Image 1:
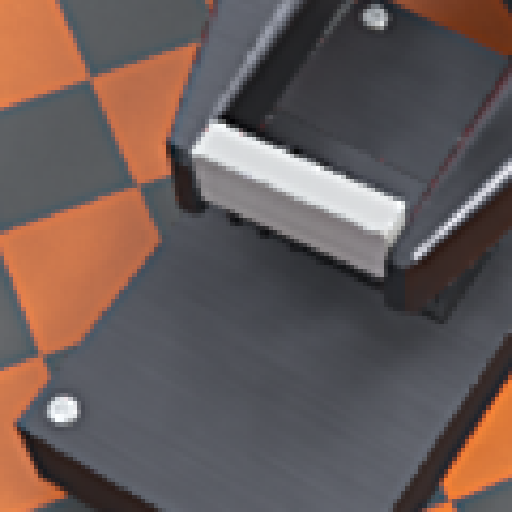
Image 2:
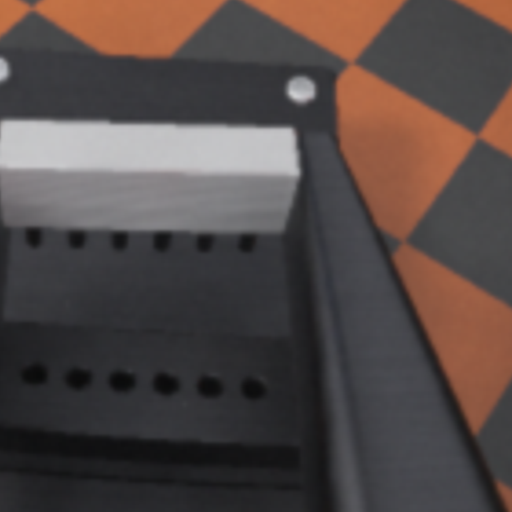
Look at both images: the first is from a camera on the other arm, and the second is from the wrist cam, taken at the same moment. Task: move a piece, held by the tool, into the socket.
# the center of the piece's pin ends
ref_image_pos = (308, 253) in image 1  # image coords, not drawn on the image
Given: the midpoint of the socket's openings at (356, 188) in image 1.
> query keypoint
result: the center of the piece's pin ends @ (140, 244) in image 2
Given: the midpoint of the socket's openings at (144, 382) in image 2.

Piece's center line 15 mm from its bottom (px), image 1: (300, 198)
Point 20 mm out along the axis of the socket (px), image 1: (353, 113)
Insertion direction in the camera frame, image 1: [-0.03, 0.47, 0.88]
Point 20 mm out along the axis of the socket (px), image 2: (148, 305)
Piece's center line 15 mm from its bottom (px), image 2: (146, 175)
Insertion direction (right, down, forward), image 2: [-0.02, 0.68, 0.74]
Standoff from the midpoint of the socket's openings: 4.2 mm
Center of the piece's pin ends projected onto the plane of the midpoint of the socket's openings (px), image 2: (140, 261)
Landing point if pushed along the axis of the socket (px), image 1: (309, 267)
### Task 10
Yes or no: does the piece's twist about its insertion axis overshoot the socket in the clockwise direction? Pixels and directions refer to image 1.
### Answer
No
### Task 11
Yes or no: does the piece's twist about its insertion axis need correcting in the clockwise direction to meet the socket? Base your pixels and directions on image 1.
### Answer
Yes
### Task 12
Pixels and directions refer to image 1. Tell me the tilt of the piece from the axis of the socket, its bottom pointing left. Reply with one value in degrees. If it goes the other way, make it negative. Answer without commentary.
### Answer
-1
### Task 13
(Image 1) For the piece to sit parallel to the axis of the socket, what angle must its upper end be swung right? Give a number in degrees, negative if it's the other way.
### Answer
1
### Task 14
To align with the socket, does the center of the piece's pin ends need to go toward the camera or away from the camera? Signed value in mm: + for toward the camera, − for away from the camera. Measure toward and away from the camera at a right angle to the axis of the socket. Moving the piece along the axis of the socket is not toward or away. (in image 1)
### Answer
-13.9
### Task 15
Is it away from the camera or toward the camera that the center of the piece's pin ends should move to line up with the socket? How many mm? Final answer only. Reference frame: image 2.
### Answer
Toward, 16.2 mm
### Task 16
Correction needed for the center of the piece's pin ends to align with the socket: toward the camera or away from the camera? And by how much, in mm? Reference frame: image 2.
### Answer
Toward, 16.2 mm
